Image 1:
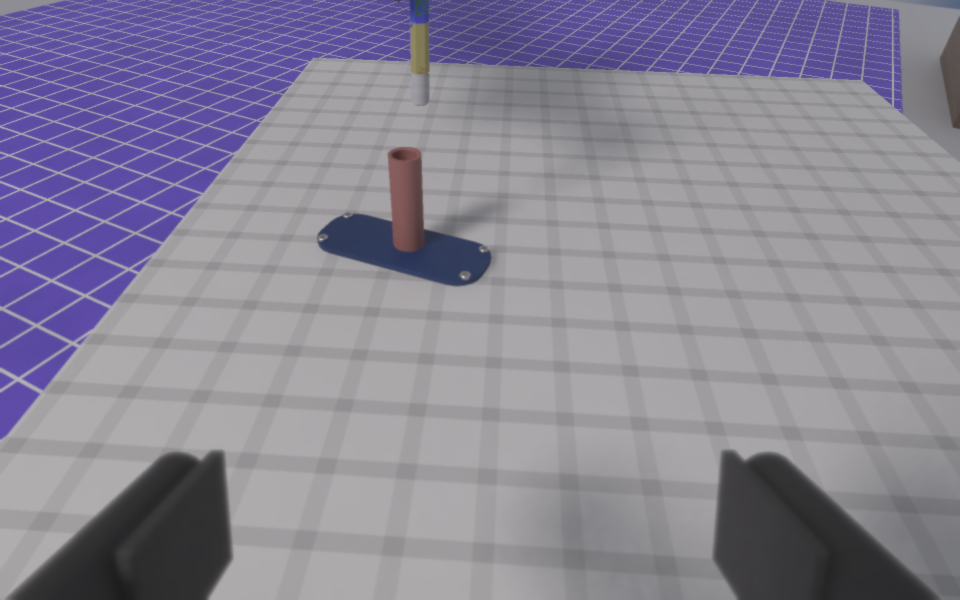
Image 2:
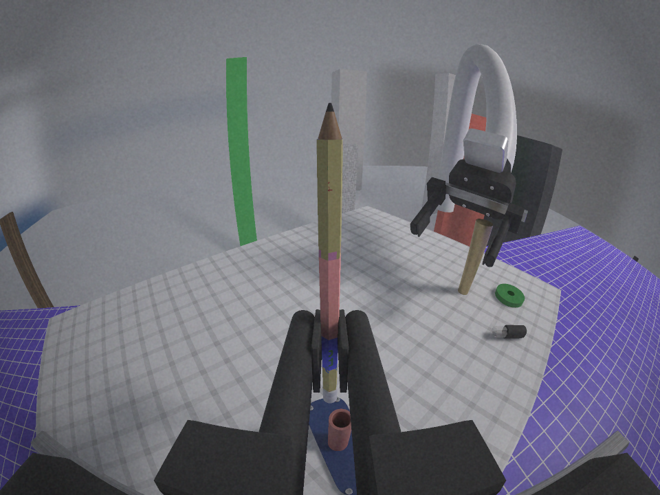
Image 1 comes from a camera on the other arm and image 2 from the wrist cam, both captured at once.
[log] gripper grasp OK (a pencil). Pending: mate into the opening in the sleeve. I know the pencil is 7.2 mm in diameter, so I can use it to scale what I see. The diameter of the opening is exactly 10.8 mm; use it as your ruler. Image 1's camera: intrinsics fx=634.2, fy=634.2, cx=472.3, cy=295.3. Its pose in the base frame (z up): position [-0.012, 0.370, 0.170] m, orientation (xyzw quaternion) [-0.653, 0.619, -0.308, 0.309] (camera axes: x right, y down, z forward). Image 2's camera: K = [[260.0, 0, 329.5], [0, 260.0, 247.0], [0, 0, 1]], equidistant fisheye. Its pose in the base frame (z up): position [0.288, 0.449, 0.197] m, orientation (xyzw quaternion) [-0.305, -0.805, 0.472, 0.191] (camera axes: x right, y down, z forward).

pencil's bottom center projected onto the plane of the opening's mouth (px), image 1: [422, 151]
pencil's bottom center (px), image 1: [420, 103]
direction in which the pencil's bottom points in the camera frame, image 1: [-0.04, 0.79, 0.61]
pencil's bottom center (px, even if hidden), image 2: [329, 398]
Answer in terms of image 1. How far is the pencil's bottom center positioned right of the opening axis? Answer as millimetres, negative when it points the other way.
7.6
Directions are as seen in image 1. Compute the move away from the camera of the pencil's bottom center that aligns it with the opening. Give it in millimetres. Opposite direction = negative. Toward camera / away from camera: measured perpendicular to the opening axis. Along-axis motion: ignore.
-1.8
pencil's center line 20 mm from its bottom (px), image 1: [420, 54]
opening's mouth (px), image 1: [404, 154]
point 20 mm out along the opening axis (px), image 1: [402, 109]
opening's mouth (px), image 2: [341, 419]
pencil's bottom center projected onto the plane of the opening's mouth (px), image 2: [329, 414]
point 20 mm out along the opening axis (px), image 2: [343, 405]
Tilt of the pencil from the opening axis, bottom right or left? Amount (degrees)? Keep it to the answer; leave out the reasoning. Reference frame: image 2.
1.1 degrees right
